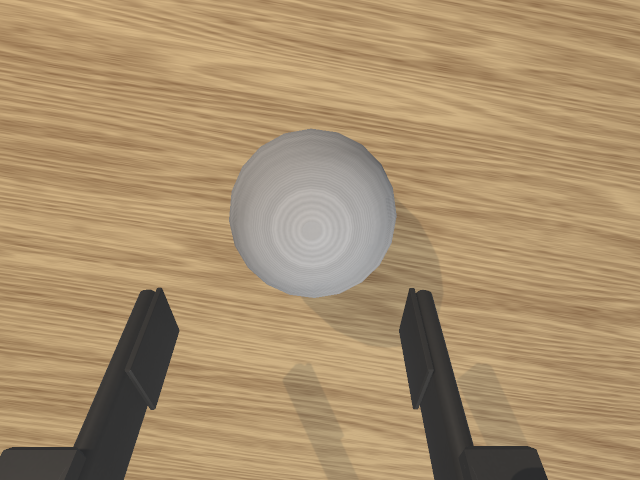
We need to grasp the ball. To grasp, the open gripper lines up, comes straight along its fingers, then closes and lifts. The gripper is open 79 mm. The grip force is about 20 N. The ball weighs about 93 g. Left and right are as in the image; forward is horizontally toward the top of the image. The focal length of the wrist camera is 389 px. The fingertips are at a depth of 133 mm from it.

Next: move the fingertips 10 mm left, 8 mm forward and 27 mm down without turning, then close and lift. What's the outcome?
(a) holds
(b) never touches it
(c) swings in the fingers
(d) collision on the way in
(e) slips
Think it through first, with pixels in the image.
Open fingertips: (170, 264) and (366, 264)
Their height above the table: 38 mm
Way in: a finger hits the ball at (372, 264).
Answer: d
